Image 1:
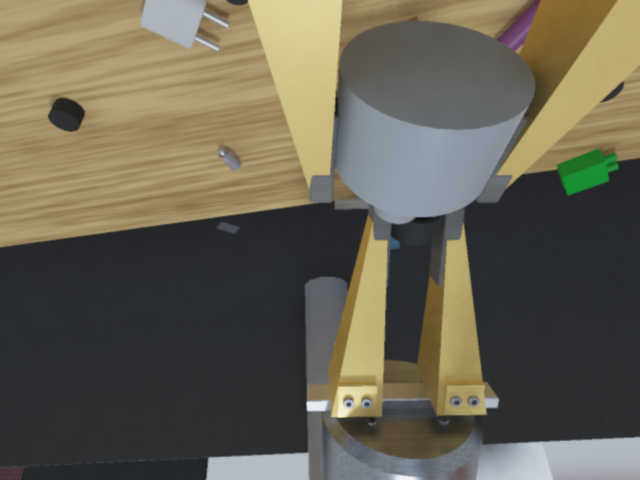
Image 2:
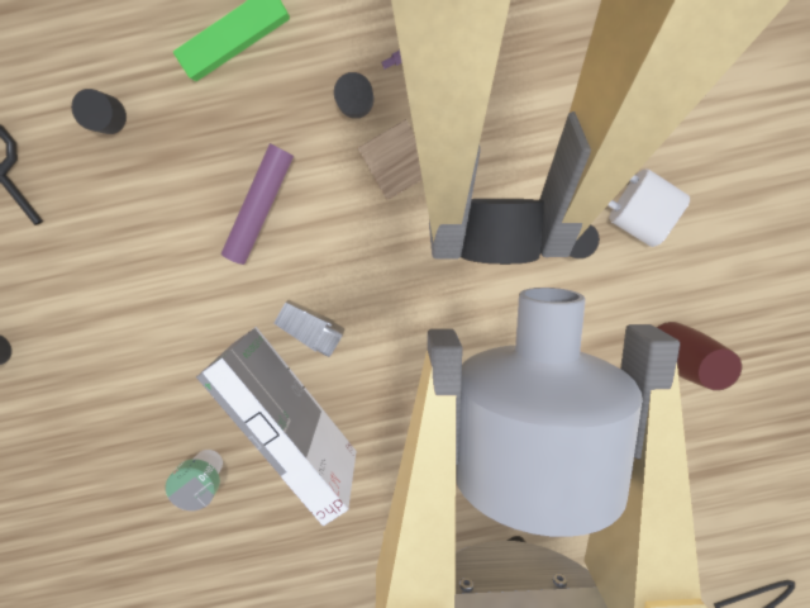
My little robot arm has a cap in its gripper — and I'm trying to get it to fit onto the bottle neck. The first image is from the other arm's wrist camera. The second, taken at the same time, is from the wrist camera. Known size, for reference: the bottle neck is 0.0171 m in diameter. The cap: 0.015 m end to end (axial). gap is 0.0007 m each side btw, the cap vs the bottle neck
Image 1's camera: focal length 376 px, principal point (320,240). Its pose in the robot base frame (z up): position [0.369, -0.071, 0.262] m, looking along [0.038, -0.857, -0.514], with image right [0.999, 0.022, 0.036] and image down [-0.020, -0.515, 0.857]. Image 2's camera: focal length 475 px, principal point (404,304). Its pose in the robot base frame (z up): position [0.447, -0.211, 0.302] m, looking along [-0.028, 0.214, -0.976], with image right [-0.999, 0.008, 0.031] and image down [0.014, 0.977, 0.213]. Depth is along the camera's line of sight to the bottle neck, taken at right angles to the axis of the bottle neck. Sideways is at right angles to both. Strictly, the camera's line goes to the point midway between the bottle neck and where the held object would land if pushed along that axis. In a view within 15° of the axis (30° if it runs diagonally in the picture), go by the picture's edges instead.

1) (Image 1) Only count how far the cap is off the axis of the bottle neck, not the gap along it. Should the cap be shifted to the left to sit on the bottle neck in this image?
Yes
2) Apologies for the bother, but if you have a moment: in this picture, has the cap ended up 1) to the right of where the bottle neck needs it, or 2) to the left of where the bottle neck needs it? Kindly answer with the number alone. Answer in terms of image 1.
1
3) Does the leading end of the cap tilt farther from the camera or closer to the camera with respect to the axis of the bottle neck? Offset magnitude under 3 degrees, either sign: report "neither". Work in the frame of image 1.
neither
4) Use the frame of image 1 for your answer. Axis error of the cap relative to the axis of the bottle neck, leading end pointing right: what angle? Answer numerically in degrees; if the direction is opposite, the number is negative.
0
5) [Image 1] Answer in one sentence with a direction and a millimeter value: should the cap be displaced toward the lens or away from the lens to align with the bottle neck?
It should be displaced 13 mm toward the lens.
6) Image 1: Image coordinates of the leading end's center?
(418,202)
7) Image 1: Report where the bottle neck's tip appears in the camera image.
(395,206)
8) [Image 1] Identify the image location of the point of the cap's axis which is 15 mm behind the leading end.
(410,224)
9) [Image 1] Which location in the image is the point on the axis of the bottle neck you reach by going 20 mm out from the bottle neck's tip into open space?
(386,237)
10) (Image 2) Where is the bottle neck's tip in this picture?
(551,294)
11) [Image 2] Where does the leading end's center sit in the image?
(498,256)
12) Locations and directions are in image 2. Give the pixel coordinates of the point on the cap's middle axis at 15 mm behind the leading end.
(501,201)
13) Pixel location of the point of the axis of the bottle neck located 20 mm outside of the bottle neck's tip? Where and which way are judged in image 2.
(558,219)
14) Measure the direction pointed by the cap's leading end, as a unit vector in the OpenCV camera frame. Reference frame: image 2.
[0.01, 0.96, 0.28]
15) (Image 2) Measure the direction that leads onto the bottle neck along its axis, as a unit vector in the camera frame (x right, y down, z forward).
[0.01, 0.96, 0.28]
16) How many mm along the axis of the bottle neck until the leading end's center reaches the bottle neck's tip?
9 mm
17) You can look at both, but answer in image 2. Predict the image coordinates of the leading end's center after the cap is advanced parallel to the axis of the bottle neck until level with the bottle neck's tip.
(497,287)
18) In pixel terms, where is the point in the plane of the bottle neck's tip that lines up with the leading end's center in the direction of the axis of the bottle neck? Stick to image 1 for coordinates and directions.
(423,188)
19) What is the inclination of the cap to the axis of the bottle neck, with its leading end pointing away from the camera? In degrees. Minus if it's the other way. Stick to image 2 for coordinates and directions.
0
